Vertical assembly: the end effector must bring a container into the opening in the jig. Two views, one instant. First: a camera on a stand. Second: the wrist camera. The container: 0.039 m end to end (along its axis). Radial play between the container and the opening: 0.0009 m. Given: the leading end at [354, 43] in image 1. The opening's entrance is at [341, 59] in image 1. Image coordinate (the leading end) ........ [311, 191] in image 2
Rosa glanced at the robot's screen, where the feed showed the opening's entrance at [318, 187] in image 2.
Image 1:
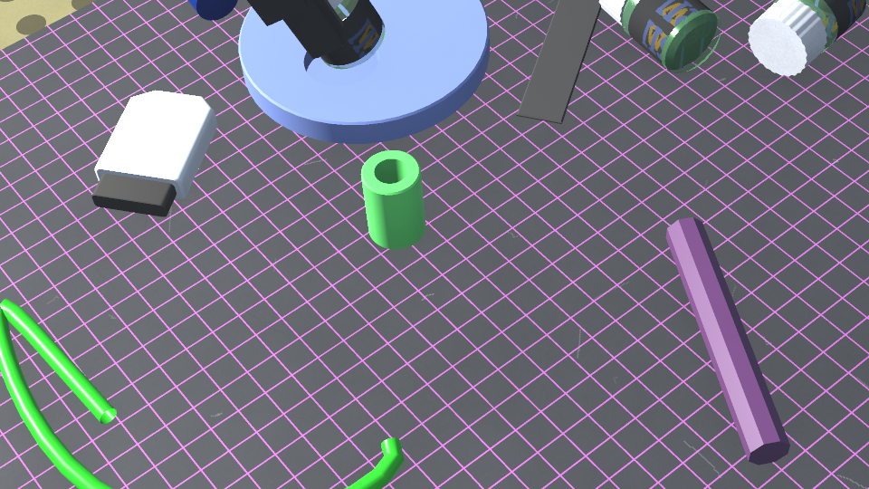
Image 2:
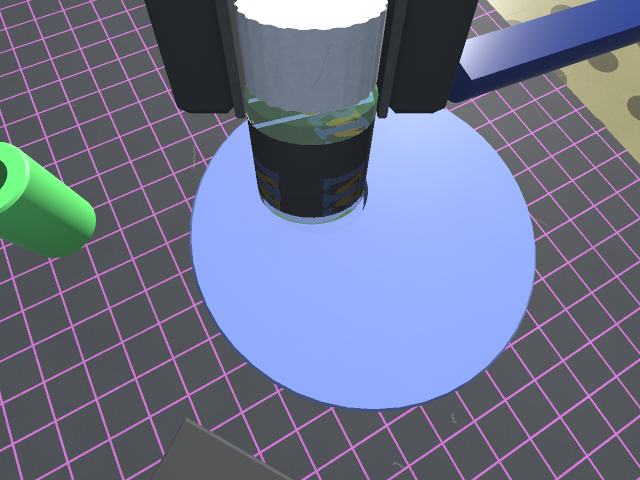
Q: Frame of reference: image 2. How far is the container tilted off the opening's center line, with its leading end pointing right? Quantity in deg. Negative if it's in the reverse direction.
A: 4.1
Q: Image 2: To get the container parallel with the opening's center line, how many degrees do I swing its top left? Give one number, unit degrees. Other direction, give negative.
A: -4.1
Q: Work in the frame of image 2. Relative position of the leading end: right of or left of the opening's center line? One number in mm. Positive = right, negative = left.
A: -2
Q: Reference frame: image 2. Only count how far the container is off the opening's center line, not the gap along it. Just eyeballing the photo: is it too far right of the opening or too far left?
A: It's too far left.
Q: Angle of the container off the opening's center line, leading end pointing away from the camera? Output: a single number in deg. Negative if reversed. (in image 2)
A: -20.2
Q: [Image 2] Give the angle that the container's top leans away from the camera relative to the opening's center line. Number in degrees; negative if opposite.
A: 20.2
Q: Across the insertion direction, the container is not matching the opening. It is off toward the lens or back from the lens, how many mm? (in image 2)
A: Toward the lens, 5 mm.
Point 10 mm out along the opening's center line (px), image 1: [338, 37]
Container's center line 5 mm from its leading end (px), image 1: [348, 34]
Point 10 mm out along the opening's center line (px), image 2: [320, 168]
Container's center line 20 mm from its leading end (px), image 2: [311, 114]
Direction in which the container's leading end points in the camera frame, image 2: [0.00, 0.64, 0.77]
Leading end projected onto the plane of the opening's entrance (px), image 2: [310, 205]
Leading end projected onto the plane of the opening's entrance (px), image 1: [357, 61]
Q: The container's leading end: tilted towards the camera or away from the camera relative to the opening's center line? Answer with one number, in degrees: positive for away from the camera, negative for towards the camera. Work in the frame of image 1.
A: 3.1
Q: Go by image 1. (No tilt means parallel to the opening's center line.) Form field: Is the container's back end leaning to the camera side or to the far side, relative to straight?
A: The back end leans 3.1° to the camera side.
